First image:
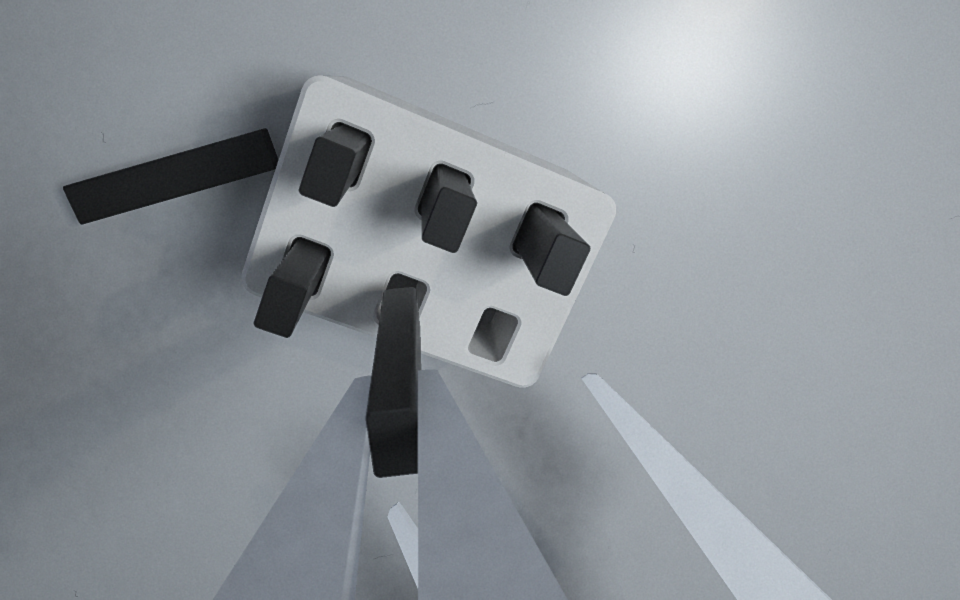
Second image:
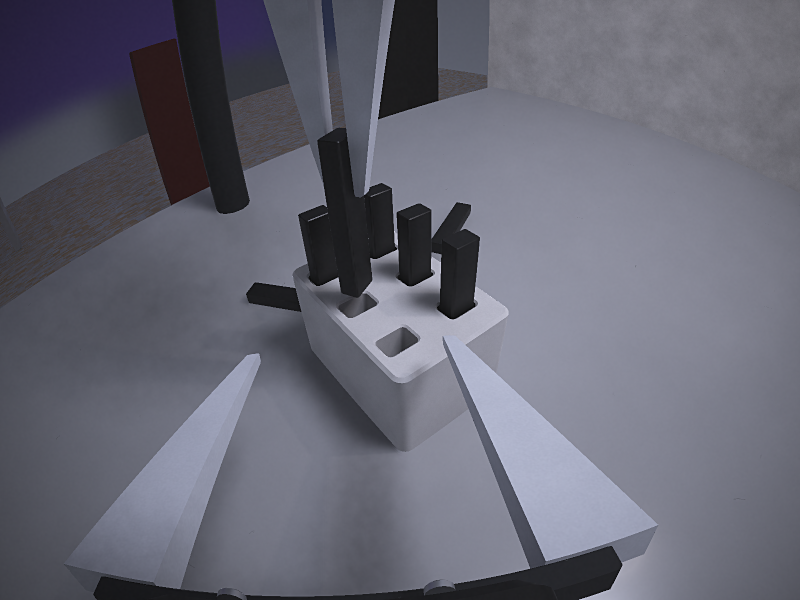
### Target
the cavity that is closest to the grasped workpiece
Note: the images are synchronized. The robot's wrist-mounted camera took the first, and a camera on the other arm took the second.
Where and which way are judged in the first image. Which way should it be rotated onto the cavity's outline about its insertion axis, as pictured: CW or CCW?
CW

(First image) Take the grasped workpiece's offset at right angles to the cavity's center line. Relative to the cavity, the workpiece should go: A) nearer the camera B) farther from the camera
B

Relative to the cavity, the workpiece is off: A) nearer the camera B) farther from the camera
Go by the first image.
A
